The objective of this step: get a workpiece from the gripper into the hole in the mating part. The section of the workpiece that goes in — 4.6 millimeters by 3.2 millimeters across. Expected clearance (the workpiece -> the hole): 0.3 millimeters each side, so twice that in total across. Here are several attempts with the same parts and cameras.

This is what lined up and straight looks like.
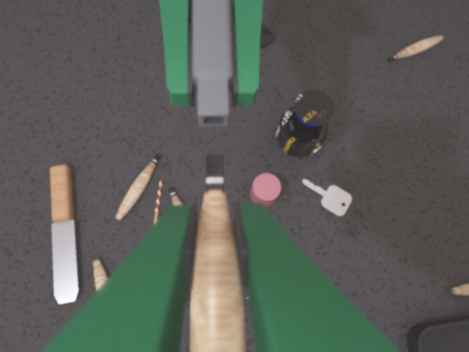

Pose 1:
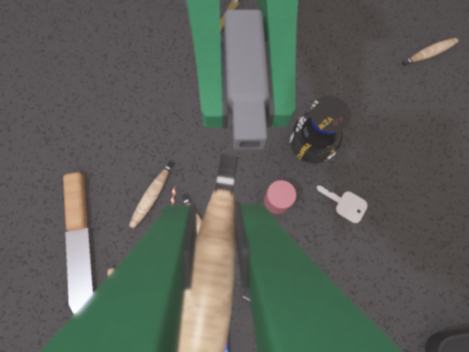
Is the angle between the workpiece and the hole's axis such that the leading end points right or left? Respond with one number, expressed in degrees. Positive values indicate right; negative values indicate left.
10
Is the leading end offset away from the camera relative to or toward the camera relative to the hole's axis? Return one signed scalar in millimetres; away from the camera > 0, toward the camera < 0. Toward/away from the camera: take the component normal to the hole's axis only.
0.4
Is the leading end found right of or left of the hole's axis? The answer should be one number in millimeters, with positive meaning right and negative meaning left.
-5.8
